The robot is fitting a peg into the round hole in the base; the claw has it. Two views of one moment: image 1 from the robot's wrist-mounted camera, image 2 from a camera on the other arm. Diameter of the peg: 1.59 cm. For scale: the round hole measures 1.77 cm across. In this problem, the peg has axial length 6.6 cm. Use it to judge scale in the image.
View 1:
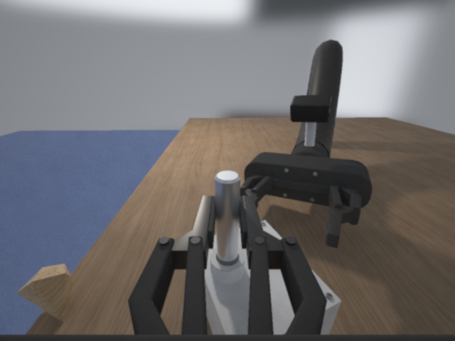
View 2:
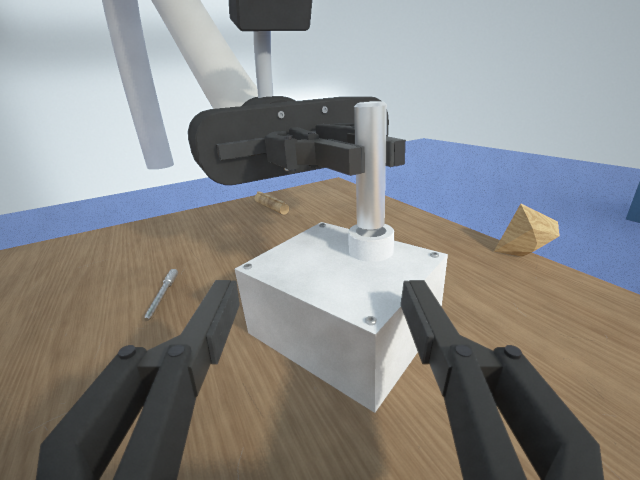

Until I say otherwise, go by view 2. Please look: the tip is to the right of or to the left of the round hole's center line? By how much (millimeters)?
left, 0.2 mm

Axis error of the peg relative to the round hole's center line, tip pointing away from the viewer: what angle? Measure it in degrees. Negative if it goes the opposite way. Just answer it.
0

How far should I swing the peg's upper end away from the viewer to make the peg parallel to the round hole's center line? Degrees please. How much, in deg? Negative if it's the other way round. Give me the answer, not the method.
0

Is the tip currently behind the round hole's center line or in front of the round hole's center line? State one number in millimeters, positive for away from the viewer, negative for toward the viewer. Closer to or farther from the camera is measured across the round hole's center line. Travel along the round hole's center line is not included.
0.3

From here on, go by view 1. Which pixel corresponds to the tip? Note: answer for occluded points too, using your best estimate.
(227, 254)

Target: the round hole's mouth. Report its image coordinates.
(227, 256)

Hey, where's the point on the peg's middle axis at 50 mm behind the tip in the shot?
(227, 197)

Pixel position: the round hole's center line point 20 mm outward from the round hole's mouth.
(227, 236)

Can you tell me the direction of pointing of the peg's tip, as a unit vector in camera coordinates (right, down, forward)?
[0.00, 0.90, 0.43]

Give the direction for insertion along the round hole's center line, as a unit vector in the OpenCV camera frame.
[0.00, 0.91, 0.42]

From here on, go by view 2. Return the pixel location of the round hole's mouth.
(371, 230)

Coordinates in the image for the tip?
(370, 226)

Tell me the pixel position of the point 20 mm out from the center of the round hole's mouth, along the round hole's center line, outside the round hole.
(371, 197)

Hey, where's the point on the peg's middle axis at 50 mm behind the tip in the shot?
(370, 136)

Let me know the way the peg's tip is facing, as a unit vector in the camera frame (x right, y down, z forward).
[0.07, 0.90, 0.43]

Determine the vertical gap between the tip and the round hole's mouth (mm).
2.8 mm

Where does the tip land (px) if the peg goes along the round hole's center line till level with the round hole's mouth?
(370, 230)

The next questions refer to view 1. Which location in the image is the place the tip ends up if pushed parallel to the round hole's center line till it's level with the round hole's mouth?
(227, 256)
